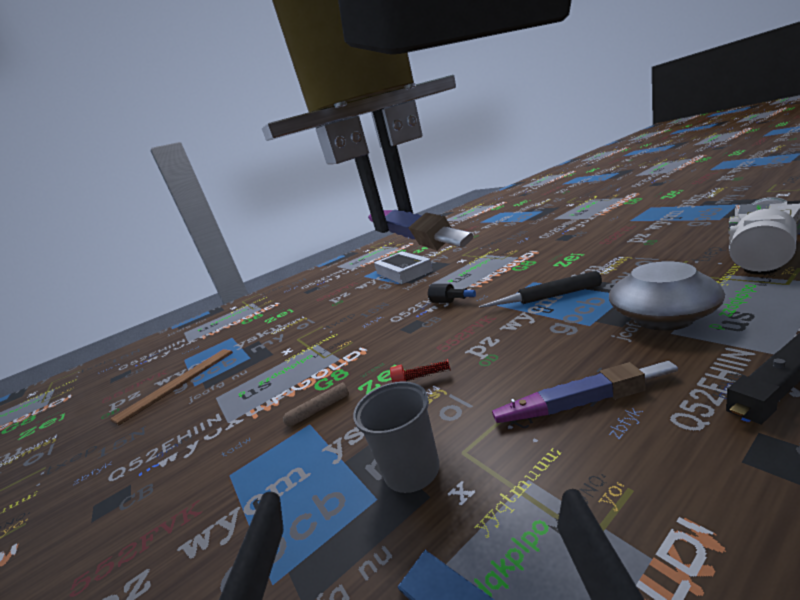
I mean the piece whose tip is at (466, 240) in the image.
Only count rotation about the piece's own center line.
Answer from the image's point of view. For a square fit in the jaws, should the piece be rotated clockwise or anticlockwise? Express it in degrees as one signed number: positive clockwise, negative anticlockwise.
19

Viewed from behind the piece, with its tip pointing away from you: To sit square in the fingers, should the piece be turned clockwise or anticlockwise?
anticlockwise
